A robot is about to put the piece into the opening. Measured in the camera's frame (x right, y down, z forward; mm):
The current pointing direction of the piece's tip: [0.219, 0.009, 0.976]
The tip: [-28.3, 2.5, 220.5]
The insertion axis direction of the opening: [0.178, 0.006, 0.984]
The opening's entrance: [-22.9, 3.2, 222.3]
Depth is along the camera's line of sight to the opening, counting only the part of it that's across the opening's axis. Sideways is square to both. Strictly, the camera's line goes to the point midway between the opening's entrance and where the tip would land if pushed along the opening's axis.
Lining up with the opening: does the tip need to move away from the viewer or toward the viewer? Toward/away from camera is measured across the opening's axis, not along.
toward
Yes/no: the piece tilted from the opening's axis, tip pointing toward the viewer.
yes
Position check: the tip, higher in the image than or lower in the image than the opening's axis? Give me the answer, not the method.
higher
